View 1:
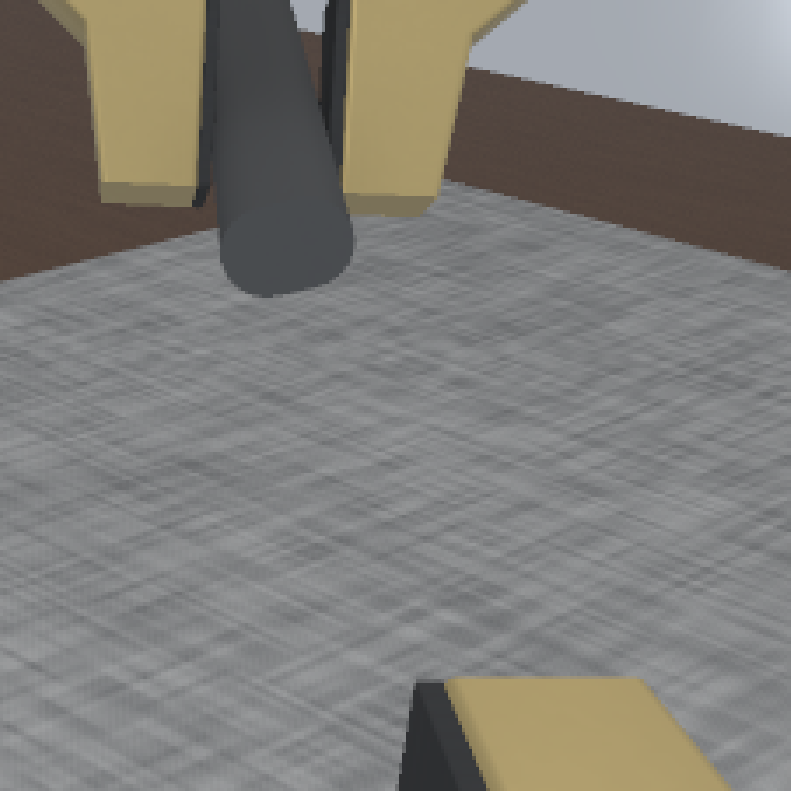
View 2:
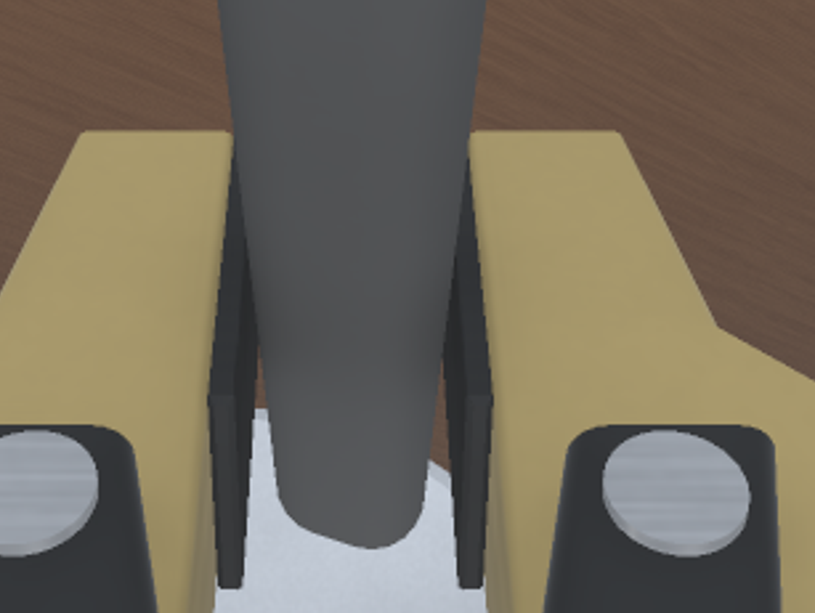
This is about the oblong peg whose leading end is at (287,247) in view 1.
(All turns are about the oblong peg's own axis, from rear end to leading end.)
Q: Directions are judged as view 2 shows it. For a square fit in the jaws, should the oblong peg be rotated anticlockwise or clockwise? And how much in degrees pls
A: Anticlockwise, 17.6°
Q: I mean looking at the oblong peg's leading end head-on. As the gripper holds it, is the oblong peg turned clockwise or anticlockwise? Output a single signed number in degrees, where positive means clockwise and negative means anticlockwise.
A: -17.6
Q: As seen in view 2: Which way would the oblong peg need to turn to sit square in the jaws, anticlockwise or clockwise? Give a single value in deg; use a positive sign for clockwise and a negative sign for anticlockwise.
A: -17.6
